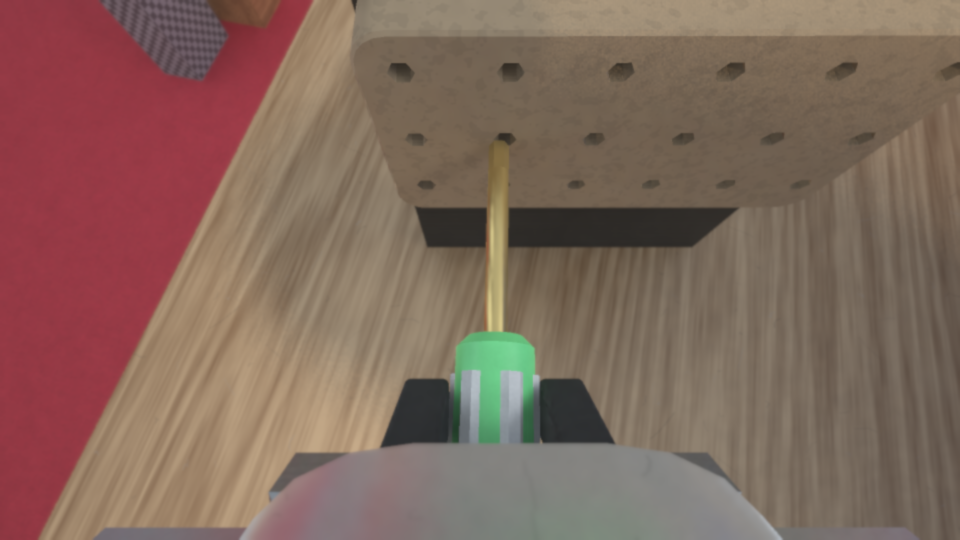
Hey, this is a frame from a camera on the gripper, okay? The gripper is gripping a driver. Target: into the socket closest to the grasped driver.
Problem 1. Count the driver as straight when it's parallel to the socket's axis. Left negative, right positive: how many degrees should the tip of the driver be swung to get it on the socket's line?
-2°

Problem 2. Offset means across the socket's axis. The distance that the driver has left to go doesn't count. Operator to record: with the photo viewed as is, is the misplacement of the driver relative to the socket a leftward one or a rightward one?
Leftward

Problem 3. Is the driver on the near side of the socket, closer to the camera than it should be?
No

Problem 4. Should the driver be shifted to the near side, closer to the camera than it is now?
Yes

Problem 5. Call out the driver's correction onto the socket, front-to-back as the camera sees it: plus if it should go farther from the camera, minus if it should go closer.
-2.4 mm
